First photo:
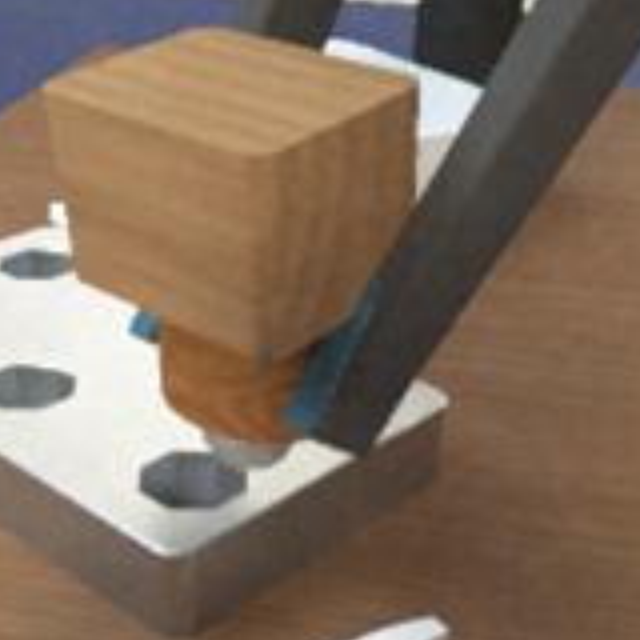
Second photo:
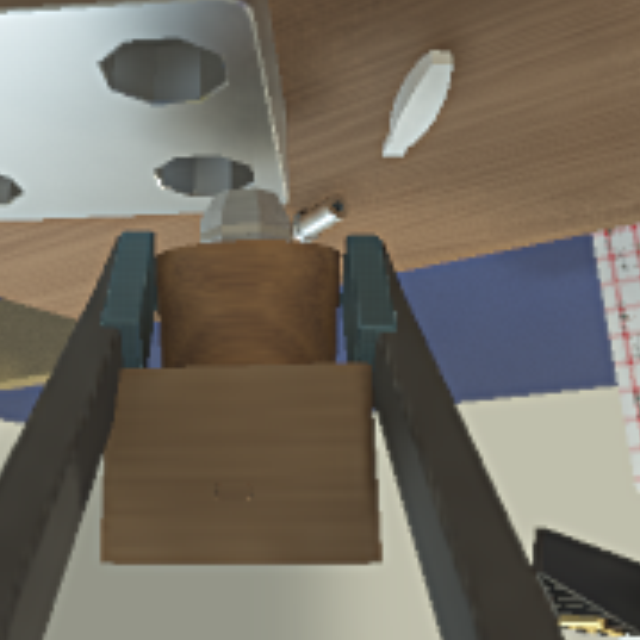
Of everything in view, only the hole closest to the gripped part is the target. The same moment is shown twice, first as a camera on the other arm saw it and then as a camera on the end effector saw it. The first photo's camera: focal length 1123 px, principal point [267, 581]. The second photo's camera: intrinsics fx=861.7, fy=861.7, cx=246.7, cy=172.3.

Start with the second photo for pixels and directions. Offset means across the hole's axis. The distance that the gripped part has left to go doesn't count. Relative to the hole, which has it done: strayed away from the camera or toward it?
toward

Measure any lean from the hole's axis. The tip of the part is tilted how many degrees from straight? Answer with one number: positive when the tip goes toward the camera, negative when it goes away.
+5.3°

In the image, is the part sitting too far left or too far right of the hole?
Right

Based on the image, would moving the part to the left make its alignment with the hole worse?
No

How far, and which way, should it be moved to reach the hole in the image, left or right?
9.5 mm left
